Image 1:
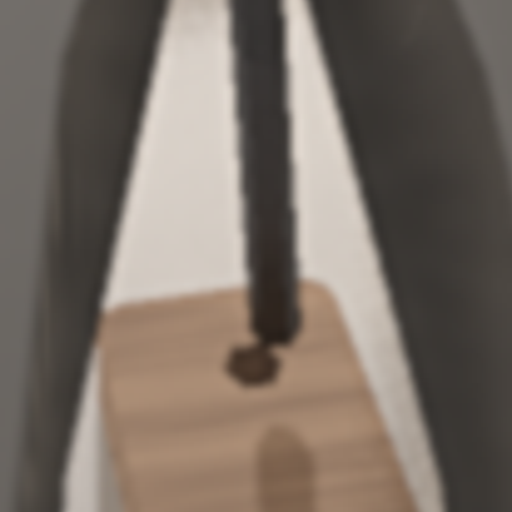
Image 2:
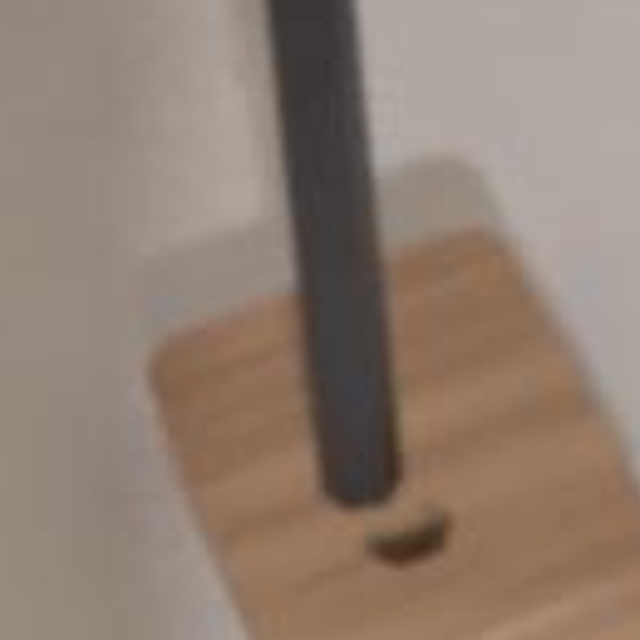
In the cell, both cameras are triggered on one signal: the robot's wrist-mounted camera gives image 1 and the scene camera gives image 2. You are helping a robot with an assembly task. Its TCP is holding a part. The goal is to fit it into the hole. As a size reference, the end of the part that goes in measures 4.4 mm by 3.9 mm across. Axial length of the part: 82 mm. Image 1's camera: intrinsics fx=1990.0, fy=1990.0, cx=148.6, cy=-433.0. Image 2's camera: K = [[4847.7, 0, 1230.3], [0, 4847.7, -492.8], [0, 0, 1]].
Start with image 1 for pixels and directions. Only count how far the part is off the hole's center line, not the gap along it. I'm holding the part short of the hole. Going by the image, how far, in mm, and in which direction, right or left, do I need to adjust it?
1.8 mm, left

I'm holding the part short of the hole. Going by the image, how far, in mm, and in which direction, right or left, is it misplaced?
1.8 mm, right

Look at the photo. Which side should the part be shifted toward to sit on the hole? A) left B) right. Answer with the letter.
A

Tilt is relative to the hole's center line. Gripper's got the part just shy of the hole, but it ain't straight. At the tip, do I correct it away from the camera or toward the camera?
Toward

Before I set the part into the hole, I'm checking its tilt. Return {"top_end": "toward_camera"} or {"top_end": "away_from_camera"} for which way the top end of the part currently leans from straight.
{"top_end": "toward_camera"}

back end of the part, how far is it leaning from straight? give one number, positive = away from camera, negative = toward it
-2°

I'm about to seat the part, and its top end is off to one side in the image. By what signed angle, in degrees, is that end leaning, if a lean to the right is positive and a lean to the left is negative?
-5°

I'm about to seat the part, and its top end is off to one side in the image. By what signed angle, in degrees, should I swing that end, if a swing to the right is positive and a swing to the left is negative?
5°

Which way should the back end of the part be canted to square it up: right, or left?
It should be canted right.

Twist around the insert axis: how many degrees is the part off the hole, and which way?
13°, clockwise

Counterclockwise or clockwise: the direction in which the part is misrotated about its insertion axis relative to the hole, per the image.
clockwise
